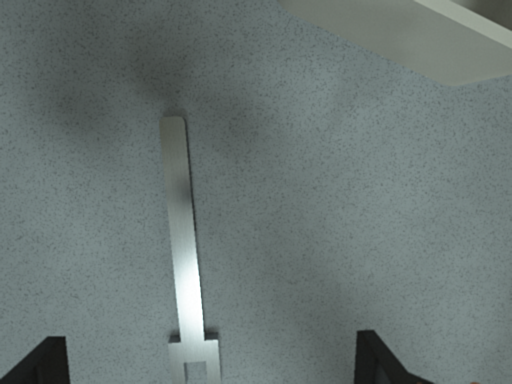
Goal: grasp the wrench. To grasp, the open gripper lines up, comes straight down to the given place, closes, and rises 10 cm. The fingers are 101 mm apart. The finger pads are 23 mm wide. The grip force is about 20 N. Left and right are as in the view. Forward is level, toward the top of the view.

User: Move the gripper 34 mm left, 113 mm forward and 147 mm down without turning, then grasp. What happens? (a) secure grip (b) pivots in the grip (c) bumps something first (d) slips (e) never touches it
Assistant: e

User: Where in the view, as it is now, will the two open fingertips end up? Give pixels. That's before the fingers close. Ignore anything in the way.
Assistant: (109, 85) and (250, 87)

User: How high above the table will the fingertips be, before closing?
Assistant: 7 mm

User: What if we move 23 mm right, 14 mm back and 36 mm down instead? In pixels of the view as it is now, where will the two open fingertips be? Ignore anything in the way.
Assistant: (162, 337) and (376, 333)

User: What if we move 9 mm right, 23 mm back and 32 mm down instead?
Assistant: (131, 361) and (349, 356)

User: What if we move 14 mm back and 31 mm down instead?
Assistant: (107, 344) and (330, 340)

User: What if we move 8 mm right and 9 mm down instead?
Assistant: (104, 347) and (367, 341)

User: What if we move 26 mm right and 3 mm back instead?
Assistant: (146, 370) and (425, 363)

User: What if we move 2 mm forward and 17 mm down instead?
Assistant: (90, 331) and (340, 326)

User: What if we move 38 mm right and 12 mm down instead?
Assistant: (183, 340) and (436, 335)
